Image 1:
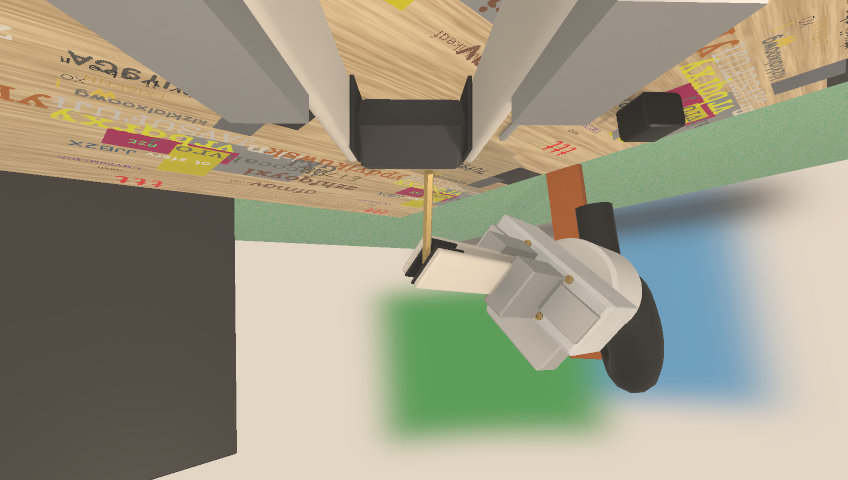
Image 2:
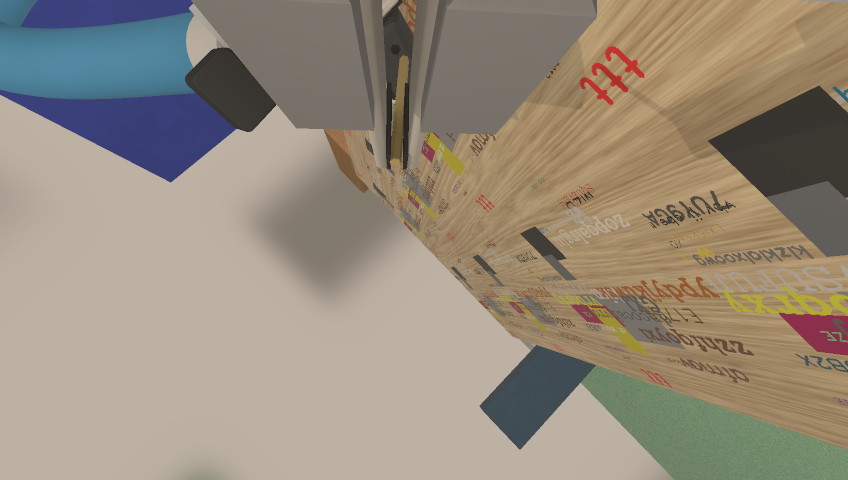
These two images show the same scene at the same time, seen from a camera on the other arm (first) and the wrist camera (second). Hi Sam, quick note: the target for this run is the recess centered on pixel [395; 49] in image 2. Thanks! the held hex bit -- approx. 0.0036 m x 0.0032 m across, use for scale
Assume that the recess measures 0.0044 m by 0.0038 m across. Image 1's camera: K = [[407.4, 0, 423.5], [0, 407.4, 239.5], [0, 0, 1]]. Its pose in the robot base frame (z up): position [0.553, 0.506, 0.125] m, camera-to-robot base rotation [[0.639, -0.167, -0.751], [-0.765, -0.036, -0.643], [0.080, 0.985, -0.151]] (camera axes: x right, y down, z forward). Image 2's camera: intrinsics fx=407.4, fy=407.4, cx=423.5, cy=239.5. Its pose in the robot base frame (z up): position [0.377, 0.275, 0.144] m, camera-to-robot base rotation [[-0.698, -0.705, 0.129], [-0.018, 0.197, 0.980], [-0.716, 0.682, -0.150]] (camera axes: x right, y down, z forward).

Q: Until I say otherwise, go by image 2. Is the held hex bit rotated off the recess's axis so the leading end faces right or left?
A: right
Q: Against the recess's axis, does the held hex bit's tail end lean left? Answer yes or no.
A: yes
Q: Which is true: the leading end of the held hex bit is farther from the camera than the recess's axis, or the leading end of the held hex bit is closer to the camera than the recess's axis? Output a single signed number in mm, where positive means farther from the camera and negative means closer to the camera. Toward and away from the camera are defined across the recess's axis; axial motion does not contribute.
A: -1
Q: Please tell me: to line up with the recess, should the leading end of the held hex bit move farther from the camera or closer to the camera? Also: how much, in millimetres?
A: farther, 1 mm
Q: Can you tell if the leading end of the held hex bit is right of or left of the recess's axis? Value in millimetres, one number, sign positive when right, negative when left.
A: +3
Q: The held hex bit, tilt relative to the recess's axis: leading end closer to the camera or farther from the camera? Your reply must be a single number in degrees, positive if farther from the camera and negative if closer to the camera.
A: -2
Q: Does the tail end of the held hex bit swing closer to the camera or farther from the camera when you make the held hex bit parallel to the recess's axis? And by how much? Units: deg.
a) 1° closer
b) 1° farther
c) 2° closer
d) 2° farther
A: c
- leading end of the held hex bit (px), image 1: (429, 171)
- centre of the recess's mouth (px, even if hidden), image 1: (432, 153)
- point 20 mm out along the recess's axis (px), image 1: (430, 200)
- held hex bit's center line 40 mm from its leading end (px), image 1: (426, 254)
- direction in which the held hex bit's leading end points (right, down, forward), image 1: [0.02, -0.76, -0.65]
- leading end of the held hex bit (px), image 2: (404, 59)
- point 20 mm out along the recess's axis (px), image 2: (394, 76)
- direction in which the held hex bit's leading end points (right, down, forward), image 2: [0.02, -0.80, 0.60]
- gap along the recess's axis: 10 mm
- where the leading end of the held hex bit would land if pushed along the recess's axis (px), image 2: (404, 46)
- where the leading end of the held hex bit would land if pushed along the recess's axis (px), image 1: (429, 147)
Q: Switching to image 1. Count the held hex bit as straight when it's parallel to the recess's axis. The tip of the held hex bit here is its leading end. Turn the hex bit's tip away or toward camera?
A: toward
